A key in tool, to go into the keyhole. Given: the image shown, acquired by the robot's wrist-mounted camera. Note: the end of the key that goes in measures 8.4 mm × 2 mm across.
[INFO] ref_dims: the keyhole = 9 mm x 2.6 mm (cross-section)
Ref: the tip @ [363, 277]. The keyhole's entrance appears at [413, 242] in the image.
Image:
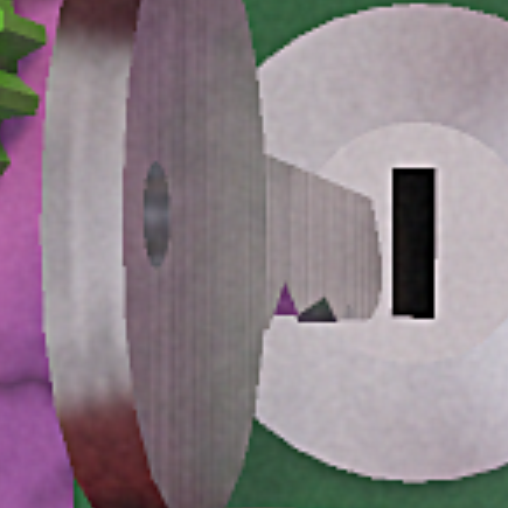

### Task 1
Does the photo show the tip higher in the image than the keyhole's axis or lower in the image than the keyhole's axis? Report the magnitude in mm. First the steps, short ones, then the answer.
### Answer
Tip at [363, 277], keyhole at [413, 242]
Gap along the axis ≈ 9.3 mm
Pushed straight in, it lands at [388, 279]
Its miss has a component of 36.2 px toward the bottom of the picture
Scale that way ≈ 16.67 px/mm
Offset = 36.2 / 16.67 = 2.2 mm
So: 2.2 mm lower
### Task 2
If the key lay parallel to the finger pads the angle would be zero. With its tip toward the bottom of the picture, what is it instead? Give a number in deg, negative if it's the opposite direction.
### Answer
2
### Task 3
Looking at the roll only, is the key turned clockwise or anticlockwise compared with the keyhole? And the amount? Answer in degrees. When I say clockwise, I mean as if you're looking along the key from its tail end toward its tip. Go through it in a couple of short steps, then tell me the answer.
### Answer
Across its tip, its midline runs from [363, 299] to [363, 254]
Matched to the keyhole, that would run from [362, 299] to [363, 254]
So it's rolled about 1° anticlockwise
So: 1 degree anticlockwise
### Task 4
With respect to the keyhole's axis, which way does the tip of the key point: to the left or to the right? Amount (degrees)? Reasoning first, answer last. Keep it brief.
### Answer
Tip at [363, 277]
50 mm back along its center line: [126, 217]
If it were straight, that would be at [148, 260]
The difference has a component of 22.0 px to the left
At about 25.52 px/mm, that's 22.0 / 25.52 = 0.9 mm
Its tail end leans asin(0.9 / 50) = 1° that way, so its tip points to the right
So: 1 degree right
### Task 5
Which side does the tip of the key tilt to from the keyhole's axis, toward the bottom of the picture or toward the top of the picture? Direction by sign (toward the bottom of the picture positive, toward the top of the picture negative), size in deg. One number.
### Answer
2
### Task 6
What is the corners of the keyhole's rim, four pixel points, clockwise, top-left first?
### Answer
[392, 167], [436, 167], [434, 318], [391, 317]
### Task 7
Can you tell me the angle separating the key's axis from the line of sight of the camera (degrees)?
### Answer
11
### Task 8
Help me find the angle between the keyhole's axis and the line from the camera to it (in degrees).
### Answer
8
